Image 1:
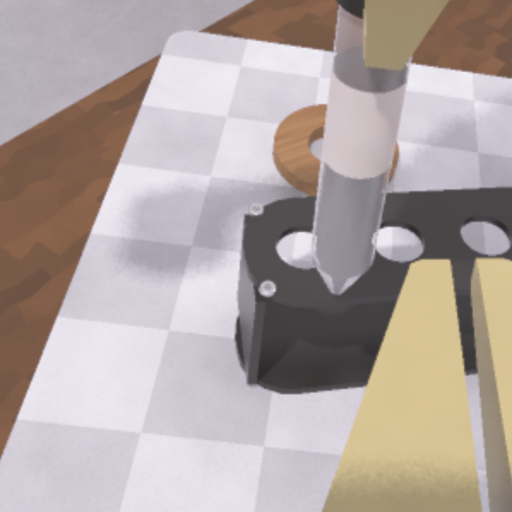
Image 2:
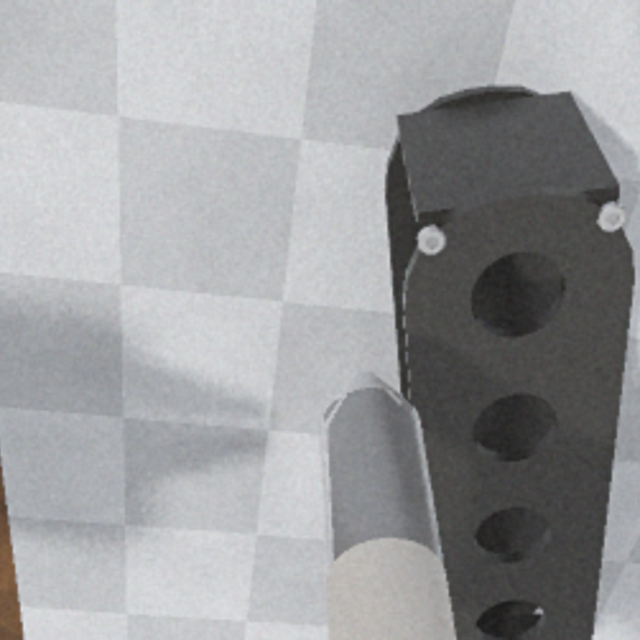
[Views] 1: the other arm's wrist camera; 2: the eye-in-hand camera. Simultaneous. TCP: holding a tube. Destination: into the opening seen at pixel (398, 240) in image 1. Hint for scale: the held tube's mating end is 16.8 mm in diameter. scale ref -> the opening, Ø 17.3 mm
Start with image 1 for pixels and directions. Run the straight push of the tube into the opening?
No. Shift the tube 14.5 mm right and 37.6 mm away from the camera. Then guide it straight in.
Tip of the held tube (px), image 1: (336, 288)
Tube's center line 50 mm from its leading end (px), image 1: (356, 157)
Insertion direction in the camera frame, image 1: [-0.16, 0.76, 0.62]
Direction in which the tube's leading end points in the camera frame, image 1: [-0.14, 0.76, 0.63]
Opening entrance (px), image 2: (514, 429)
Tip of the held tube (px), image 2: (364, 380)
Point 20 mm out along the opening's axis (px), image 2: (531, 492)
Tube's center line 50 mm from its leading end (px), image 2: (385, 576)
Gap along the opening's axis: 16.6 mm
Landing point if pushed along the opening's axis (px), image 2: (359, 329)
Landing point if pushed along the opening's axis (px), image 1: (329, 324)
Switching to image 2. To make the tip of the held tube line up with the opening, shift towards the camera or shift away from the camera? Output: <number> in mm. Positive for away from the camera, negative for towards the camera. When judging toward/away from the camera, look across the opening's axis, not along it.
30.9
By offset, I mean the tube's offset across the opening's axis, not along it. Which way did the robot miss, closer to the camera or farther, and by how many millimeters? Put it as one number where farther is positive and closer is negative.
-30.9 mm
